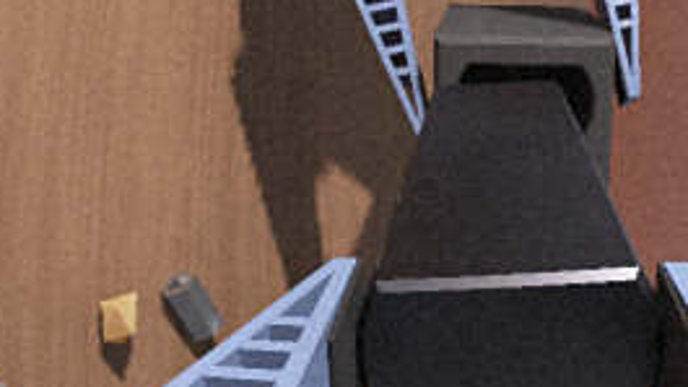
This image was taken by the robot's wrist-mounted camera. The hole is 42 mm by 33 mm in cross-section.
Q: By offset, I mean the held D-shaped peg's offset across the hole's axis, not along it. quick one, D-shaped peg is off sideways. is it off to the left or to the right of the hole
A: to the left
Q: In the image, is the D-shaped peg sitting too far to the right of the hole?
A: No
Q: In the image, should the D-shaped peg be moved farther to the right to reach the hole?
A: Yes
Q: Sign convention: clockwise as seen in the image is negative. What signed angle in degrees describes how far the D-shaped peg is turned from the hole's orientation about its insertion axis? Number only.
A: 4
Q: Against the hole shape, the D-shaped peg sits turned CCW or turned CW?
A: CCW
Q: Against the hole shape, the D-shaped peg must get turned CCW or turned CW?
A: CW
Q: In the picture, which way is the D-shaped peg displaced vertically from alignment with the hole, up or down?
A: Down
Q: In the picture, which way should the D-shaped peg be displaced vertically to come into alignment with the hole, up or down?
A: Up
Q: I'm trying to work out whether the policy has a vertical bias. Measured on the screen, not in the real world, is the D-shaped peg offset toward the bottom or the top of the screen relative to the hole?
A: Bottom
